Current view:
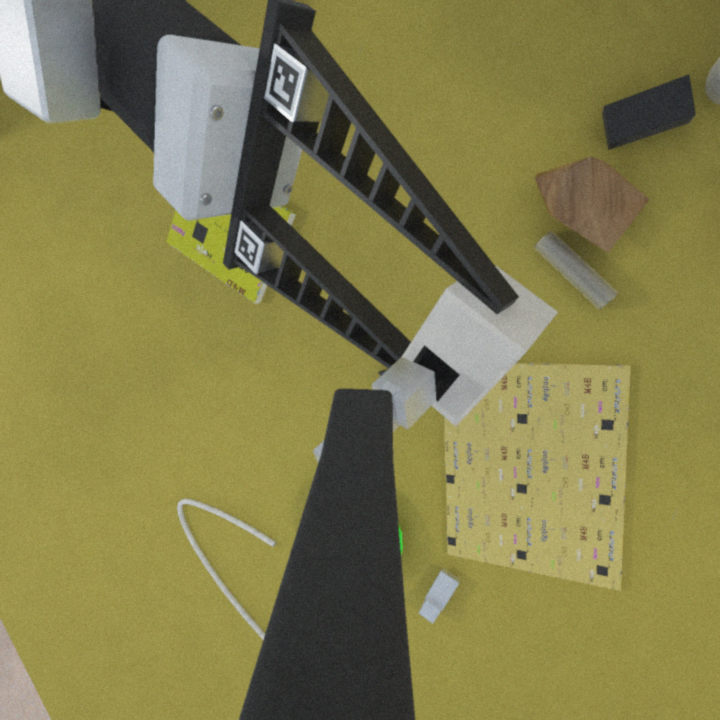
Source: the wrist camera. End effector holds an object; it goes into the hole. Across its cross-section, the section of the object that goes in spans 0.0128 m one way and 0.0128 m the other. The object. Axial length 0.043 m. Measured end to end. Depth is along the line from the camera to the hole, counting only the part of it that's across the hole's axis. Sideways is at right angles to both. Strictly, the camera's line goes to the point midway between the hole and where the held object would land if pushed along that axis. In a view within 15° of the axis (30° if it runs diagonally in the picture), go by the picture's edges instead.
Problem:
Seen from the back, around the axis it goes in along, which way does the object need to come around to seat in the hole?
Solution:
Clockwise
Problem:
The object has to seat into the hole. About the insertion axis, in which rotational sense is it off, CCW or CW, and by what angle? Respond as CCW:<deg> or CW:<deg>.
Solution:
CCW:26
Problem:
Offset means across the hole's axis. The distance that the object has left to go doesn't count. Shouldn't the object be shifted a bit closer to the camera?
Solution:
Yes
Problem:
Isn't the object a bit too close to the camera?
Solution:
No
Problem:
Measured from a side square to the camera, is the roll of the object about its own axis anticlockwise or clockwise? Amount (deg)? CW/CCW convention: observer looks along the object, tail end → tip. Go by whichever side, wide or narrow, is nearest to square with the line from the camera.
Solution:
33° anticlockwise
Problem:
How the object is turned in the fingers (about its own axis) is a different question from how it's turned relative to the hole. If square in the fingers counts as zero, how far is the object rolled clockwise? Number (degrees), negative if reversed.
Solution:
1
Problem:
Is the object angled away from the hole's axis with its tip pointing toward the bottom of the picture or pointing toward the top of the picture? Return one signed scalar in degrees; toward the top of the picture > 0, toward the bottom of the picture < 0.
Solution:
2
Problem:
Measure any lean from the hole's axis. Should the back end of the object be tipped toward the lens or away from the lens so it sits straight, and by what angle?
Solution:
Toward the lens, 17°
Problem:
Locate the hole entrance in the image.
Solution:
[431, 373]
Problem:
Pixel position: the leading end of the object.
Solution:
[419, 377]
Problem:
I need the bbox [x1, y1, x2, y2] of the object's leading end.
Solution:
[403, 357, 436, 398]
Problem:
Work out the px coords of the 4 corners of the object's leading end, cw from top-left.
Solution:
[403, 357], [434, 371], [436, 398], [406, 383]
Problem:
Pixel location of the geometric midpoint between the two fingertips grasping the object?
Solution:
[362, 441]
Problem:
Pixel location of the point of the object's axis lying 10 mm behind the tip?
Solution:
[400, 396]
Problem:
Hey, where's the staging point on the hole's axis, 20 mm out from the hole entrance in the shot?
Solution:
[398, 404]
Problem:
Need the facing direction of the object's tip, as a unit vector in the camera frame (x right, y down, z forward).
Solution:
[0.67, -0.58, 0.46]
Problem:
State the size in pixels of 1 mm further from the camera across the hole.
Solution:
2.4
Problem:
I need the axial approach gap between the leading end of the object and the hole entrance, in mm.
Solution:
2.5
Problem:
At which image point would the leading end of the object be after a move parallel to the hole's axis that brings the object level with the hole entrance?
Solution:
[423, 374]
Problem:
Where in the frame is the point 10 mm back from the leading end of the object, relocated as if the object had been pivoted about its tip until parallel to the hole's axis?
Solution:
[403, 392]
